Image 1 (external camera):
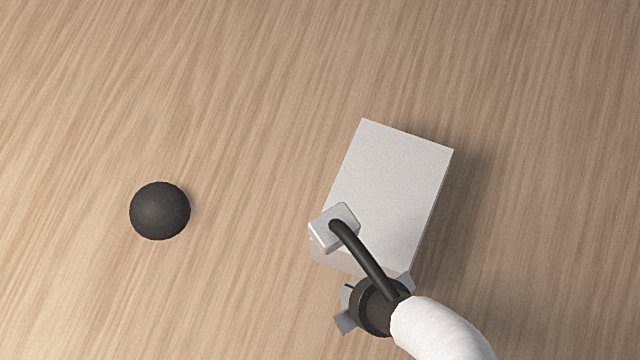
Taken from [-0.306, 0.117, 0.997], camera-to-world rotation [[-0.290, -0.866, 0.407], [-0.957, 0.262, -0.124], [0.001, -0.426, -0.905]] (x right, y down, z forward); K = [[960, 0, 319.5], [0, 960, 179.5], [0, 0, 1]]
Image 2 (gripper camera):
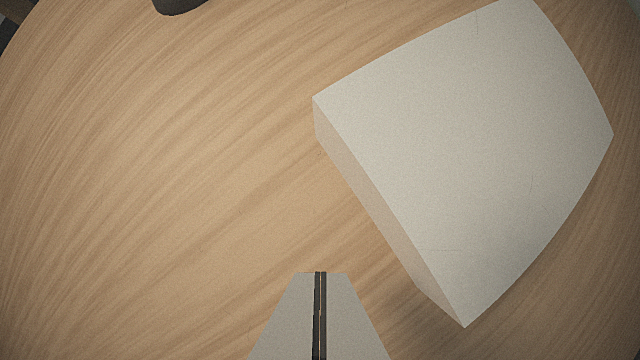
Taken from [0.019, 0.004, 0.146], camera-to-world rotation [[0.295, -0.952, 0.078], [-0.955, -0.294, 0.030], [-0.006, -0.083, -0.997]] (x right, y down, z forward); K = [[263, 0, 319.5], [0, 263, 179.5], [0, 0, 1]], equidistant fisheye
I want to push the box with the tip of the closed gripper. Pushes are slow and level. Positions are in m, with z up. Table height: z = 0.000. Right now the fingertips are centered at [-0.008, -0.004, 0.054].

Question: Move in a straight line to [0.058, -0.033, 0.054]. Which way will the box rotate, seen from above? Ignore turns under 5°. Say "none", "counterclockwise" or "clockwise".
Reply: clockwise

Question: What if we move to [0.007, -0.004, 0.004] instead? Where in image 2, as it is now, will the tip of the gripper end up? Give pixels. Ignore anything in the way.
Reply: [329, 227]

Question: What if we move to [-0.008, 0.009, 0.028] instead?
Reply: [294, 255]

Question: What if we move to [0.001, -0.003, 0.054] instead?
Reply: [325, 257]

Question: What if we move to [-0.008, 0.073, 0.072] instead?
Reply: [115, 212]

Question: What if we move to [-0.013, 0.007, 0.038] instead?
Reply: [293, 271]

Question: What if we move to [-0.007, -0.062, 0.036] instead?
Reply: [440, 294]
